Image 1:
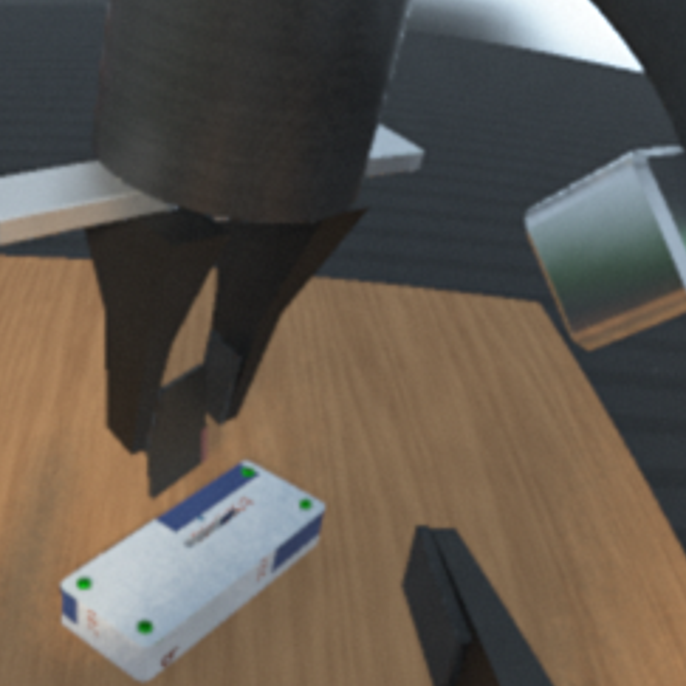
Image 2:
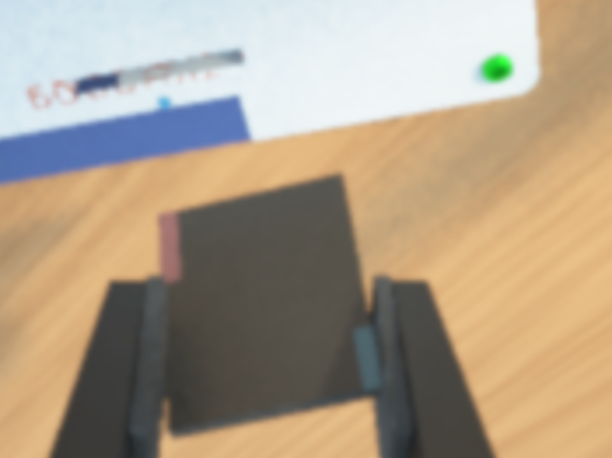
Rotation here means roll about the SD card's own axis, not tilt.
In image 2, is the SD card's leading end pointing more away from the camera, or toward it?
Away
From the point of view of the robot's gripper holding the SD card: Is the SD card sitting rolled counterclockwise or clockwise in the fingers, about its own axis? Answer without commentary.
Counterclockwise
